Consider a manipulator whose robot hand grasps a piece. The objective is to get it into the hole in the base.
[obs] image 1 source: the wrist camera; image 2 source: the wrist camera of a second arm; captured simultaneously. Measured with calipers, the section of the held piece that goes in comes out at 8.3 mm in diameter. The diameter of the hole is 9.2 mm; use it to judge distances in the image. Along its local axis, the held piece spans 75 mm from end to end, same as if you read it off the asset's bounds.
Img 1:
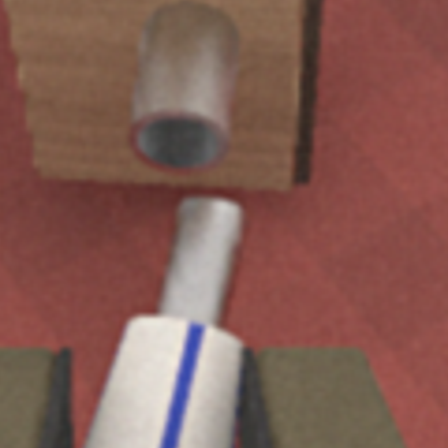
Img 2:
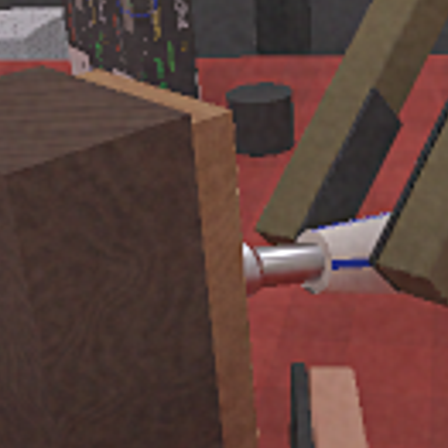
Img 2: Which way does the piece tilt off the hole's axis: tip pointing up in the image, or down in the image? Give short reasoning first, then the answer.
Tip at (251, 268)
30 mm back along its center line: (364, 256)
If it were straight, that would be at (354, 220)
The difference has a component of 36.9 px down in the image
At about 4.57 px/mm, that's 36.9 / 4.57 = 8.1 mm
Its back end leans asin(8.1 / 30) = 16° that way, so its tip points up in the image
Final answer: up
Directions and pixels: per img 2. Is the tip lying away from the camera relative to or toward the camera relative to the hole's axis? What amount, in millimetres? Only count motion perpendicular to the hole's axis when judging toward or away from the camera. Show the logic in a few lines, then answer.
Img 2: tip at (251, 268), hole at (240, 267)
Img 1: tip at (215, 212), hole at (178, 143)
Let g be the gap along the axis, d the offset away from img 2's camera, and s the offset downward in img 2
s ≈ 1.0 mm
In img 2 it looks 1.8 mm out along the axis: 0.84 g - 0.55 d = 1.8
In img 1 it looks 5.1 mm across the axis (right is positive): 0.88 d - 0.47 s = 5.1
Solving: g = 6.3 mm, d = 6.3 mm
Final answer: away, 6.3 mm
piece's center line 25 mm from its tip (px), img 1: (167, 419)
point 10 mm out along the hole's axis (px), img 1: (169, 213)
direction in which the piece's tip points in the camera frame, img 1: [0.22, -0.94, 0.27]
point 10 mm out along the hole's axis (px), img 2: (279, 249)
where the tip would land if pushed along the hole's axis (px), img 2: (227, 279)
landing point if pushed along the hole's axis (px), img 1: (219, 169)
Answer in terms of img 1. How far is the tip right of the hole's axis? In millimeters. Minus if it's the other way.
5.1
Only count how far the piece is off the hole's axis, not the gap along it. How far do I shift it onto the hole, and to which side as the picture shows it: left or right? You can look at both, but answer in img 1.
5.1 mm to the left
